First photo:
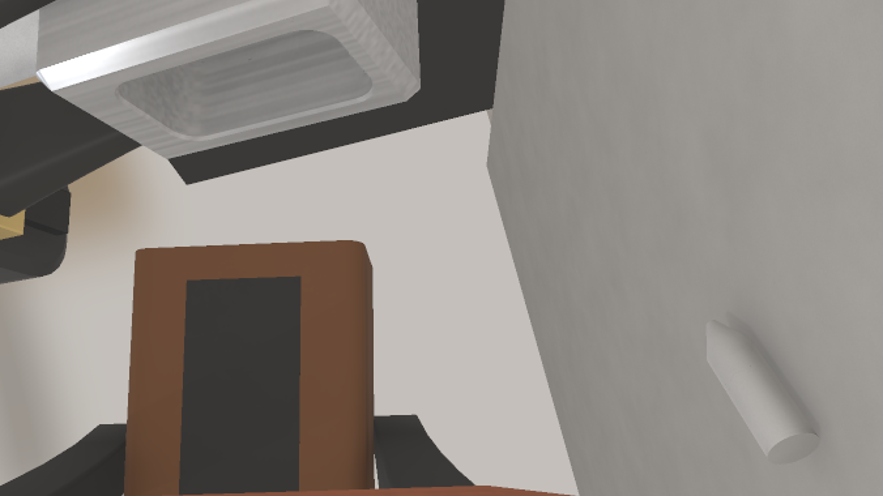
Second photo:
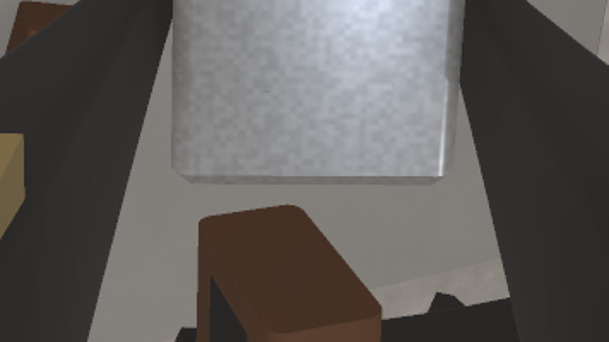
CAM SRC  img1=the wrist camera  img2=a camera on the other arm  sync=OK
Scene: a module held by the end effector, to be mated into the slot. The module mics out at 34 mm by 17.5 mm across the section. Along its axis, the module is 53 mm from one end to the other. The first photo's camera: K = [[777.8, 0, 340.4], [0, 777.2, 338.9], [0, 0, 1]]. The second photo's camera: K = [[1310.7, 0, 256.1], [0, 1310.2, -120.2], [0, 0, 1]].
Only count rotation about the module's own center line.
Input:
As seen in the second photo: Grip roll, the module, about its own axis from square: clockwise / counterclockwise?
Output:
clockwise
